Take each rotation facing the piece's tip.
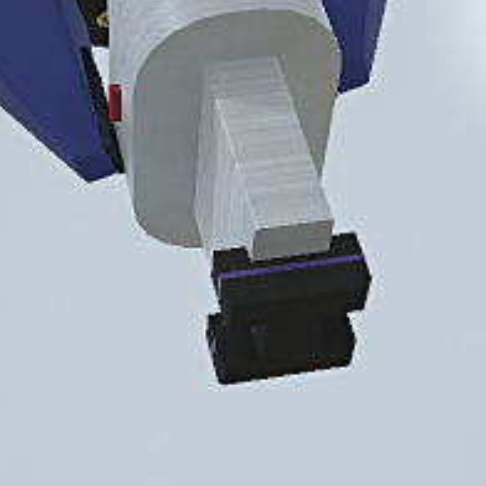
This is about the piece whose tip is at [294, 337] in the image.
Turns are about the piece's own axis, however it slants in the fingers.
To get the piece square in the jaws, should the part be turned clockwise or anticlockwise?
Anticlockwise
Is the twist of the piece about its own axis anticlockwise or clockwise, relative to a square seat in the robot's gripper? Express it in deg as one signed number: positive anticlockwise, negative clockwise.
-17.7
